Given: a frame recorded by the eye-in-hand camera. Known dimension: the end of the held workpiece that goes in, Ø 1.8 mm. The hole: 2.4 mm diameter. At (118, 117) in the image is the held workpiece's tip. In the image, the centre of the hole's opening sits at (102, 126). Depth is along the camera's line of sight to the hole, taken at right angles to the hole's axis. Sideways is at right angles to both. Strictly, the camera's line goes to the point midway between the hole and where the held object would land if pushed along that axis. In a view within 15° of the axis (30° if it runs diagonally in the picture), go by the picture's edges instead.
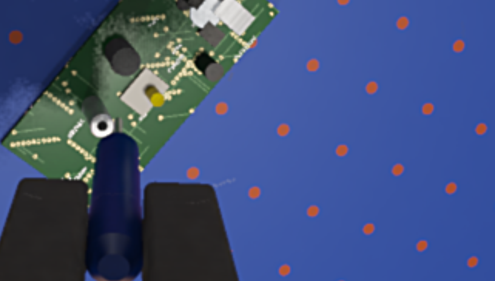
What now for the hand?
Tilt the held workpiece's tail end 11 degrees right and 6 degrees farther from the camera, pivoting on its leading end. Shift the held workpiece 4 mm left and 1 mm farther from the camera. Then push it straight in.

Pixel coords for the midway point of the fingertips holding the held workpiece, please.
(115, 222)

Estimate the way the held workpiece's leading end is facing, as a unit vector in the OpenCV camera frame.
[0.03, -0.24, 0.97]

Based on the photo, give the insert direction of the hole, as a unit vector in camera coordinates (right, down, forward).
[-0.18, -0.24, 0.95]

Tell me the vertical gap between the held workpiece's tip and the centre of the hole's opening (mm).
2 mm

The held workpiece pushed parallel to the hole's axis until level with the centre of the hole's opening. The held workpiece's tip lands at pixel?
(116, 113)

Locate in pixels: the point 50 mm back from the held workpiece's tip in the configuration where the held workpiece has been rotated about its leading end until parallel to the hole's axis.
(184, 231)
